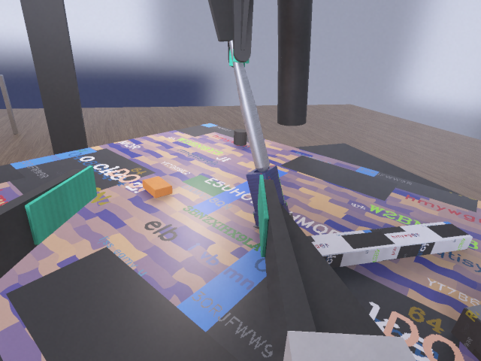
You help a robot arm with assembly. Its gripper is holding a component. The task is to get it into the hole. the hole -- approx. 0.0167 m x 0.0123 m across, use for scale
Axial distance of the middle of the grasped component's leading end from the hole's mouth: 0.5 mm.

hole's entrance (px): [261, 169]
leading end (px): [263, 170]
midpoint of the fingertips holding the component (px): [239, 64]
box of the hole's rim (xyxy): [253, 167, 269, 172]
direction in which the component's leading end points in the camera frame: [0.25, 0.94, 0.25]
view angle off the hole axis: 78 degrees
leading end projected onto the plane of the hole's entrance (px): [263, 170]
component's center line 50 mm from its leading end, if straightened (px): [250, 113]
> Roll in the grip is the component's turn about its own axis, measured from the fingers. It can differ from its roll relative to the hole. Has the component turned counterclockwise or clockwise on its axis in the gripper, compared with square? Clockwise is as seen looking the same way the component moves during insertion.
counterclockwise
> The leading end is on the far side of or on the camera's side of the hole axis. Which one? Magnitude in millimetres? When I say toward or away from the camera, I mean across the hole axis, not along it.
Unclear from this view: somewhere between 12.0 mm to the camera's side and 6.0 mm to the far side. I'd look again from closer, or from another side.
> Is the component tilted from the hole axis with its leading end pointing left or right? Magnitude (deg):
right, 1 degree
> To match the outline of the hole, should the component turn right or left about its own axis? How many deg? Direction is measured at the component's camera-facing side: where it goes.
Unclear from this view: probably between 18 degrees left and 11 degrees right. A closer look or another angle would help.
